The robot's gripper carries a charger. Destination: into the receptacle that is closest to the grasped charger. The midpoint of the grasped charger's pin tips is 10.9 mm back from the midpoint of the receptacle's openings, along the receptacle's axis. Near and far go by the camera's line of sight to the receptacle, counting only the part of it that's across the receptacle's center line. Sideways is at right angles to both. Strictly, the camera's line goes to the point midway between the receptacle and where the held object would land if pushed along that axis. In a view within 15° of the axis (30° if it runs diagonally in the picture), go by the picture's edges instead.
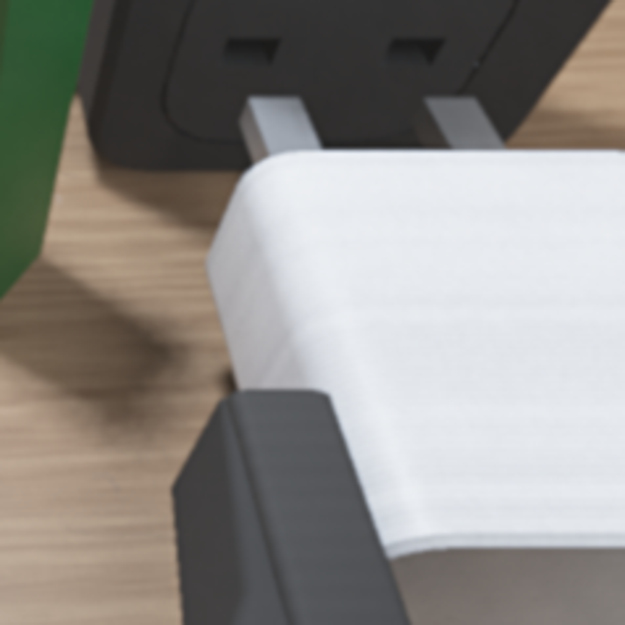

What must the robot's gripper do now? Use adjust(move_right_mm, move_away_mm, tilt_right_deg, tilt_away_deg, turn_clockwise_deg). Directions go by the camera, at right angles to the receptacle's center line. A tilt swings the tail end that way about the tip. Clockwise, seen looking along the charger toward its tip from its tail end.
adjust(0.3, 0.2, 0, 0, 0)
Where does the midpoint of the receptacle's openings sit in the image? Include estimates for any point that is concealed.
[330, 53]
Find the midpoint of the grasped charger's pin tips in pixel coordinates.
[354, 107]
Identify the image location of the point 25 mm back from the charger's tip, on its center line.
[428, 262]
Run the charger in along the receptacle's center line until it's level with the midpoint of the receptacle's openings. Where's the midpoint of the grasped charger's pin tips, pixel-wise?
[327, 53]
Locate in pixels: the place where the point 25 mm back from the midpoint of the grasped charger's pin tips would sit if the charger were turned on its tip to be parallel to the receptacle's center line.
[428, 262]
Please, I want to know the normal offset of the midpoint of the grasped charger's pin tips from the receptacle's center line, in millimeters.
0.4
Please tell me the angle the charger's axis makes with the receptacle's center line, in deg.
0
